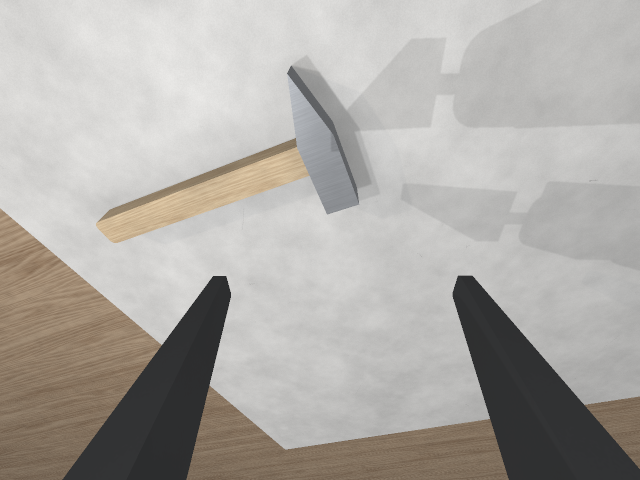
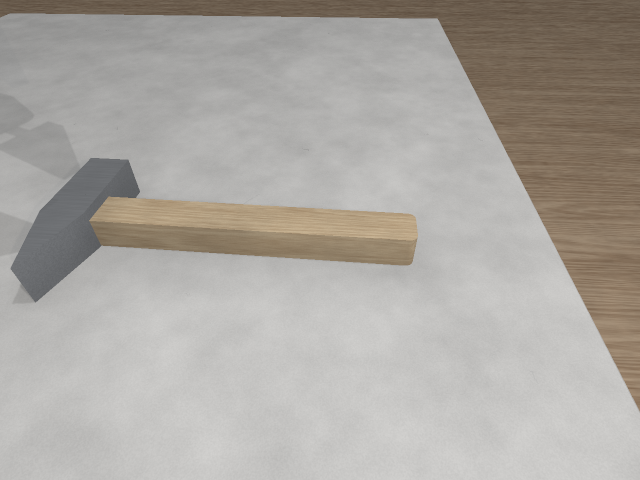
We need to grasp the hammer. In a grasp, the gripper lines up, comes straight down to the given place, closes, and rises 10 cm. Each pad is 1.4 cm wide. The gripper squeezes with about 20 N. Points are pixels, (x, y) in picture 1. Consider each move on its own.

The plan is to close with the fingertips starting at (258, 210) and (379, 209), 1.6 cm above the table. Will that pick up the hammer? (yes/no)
no

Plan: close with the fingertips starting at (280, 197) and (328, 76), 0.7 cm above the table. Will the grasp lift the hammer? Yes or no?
No

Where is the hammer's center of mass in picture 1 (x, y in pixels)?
(309, 160)
